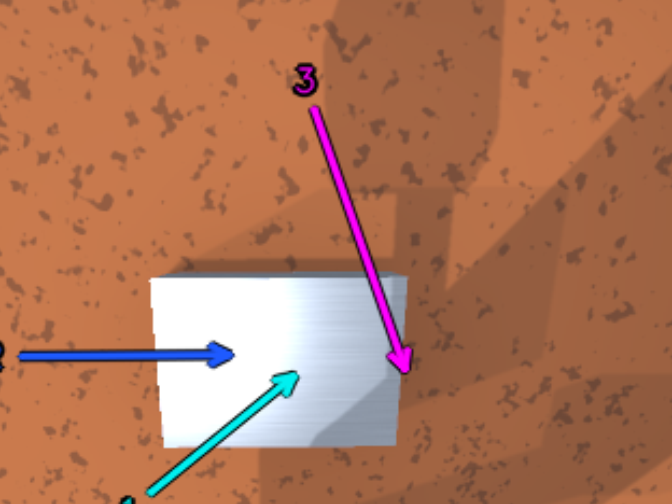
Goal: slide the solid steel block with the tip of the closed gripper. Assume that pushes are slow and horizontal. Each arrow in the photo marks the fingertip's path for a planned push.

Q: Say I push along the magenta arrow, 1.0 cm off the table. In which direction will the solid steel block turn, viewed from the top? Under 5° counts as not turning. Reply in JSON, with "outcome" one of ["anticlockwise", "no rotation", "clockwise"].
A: {"outcome": "clockwise"}
